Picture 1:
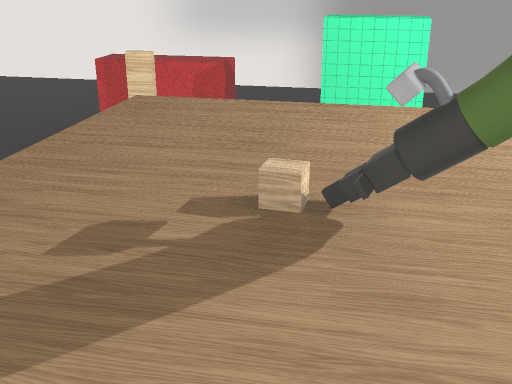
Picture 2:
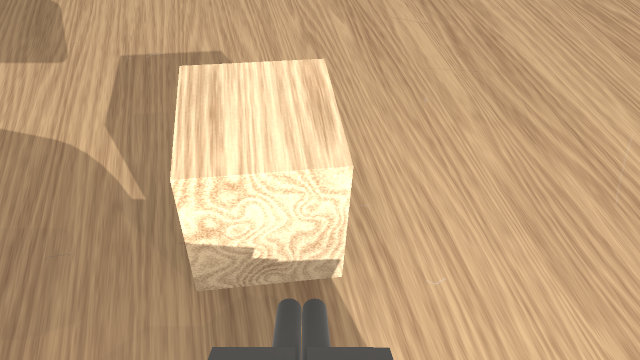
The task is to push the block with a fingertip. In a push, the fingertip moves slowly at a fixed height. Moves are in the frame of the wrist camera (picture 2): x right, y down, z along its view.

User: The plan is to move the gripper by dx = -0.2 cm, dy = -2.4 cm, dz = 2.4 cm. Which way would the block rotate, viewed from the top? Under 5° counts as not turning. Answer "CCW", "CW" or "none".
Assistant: CCW

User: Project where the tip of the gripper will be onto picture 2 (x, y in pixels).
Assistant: (296, 237)

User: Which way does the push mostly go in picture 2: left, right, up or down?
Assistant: up

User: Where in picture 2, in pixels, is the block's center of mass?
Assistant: (261, 172)
